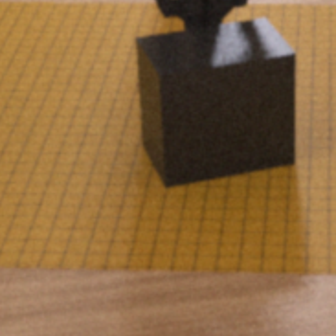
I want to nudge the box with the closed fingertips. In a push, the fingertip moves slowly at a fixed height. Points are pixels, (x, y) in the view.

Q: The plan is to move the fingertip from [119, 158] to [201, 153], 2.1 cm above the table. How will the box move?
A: It slides, and turns counterclockwise by about 30° (seen from above).
